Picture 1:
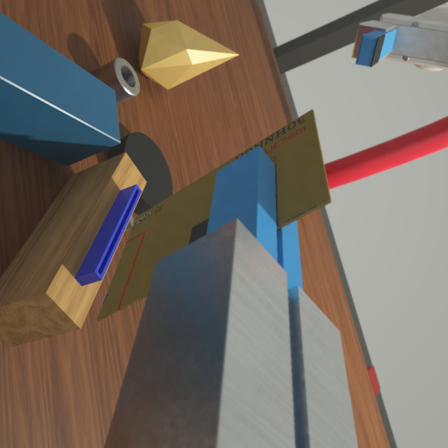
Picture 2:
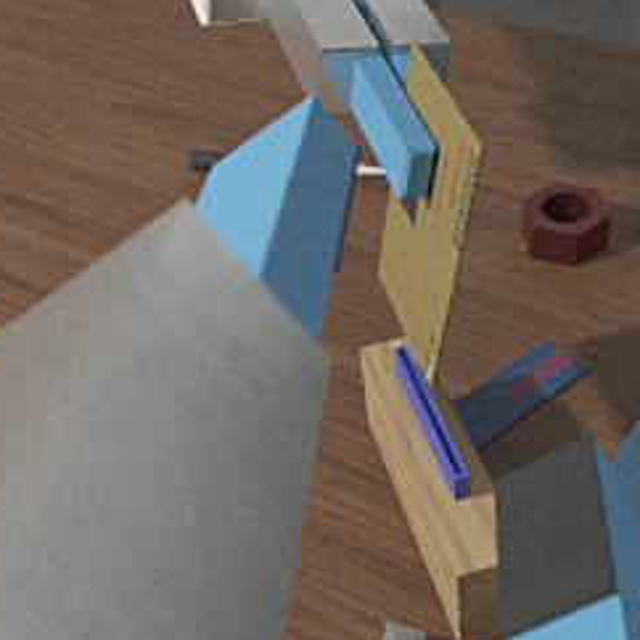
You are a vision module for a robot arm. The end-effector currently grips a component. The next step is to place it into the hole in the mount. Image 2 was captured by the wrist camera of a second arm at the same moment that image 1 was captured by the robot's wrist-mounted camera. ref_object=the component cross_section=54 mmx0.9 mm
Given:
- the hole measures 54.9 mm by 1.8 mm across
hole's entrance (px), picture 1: [121, 226]
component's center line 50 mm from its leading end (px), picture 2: [426, 200]

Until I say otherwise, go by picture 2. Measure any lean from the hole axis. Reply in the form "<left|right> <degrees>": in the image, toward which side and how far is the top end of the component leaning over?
right 11

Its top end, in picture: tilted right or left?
right
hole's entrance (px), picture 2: [429, 408]
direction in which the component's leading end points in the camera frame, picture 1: [-0.78, 0.47, 0.40]
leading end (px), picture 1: [119, 262]
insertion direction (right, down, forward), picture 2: [0.10, 0.73, 0.68]
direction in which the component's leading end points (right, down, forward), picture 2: [-0.08, 0.73, 0.68]

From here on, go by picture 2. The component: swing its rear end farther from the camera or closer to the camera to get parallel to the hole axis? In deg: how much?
0°
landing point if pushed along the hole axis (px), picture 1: [98, 269]
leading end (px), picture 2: [404, 328]

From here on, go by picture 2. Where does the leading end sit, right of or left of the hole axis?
left

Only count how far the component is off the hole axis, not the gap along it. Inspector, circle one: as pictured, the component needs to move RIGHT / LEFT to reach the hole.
Right
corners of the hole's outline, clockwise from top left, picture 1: [137, 188], [139, 191], [101, 273], [98, 270]
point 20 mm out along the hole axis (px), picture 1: [159, 213]

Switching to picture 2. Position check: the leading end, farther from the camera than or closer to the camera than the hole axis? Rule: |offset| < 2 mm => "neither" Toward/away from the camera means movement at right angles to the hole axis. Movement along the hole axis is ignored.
farther

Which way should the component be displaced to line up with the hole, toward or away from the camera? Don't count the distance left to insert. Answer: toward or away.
toward
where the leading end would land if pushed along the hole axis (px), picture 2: [406, 350]
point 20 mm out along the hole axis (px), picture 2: [426, 361]
